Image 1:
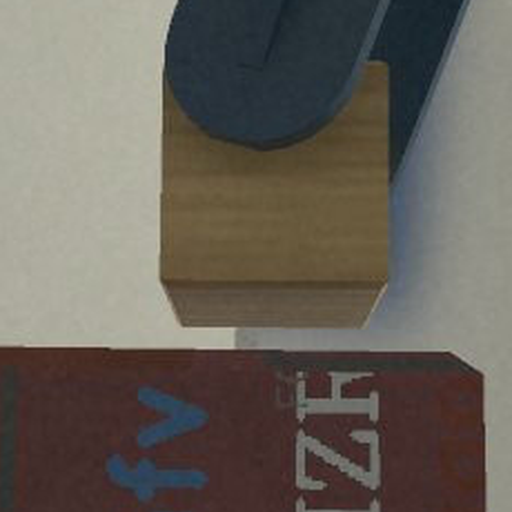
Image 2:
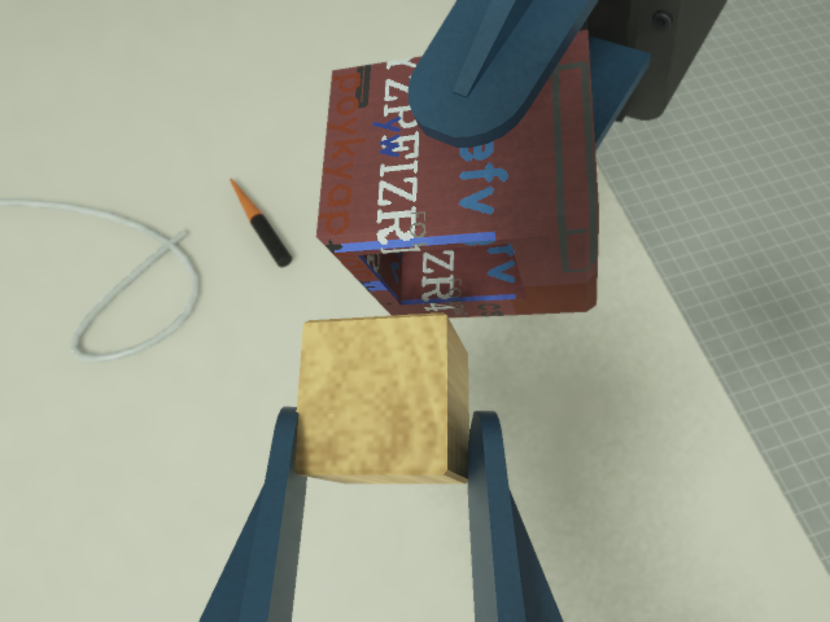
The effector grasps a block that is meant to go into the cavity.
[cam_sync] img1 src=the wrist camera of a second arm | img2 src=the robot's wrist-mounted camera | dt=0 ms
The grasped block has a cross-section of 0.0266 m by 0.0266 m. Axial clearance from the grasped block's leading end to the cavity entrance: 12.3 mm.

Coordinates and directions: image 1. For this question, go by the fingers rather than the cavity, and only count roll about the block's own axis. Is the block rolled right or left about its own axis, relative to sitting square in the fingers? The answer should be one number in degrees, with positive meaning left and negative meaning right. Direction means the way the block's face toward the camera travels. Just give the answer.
-15.1
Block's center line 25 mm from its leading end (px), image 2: (388, 465)
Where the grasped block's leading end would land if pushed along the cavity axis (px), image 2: (395, 278)
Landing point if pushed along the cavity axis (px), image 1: (272, 405)
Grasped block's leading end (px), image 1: (273, 309)
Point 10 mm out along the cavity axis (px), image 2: (447, 325)
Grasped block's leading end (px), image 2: (392, 336)
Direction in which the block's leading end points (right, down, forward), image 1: [-0.01, 0.99, -0.11]
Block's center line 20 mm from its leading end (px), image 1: (273, 158)
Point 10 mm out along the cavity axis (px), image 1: (261, 308)
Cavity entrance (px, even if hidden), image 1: (260, 392)

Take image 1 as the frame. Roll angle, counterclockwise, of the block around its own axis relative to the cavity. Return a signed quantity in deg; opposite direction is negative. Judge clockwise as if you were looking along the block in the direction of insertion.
-2.4
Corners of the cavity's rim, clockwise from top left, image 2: (357, 255), (511, 243), (526, 298), (400, 305)

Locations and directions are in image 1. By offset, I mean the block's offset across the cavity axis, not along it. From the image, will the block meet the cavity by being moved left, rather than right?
Yes

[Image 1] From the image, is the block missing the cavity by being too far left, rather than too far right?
No

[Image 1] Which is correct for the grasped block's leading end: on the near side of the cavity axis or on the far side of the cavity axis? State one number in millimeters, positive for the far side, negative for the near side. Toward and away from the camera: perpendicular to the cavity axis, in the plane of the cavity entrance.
+10.8

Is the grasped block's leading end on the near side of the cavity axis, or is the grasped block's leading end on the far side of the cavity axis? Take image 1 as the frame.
Far side
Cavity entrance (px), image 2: (448, 278)

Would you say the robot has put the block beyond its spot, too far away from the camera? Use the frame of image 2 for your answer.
Yes

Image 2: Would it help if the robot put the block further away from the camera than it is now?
No

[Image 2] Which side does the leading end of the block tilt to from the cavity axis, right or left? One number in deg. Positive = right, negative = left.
-1.3
